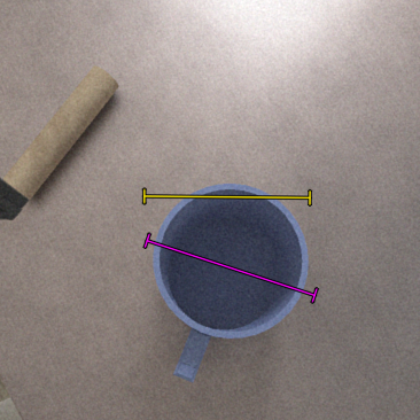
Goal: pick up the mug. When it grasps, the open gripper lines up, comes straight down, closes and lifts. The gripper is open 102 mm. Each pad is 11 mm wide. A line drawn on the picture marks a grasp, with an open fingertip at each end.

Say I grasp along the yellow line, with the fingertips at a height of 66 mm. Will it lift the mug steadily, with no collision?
No.
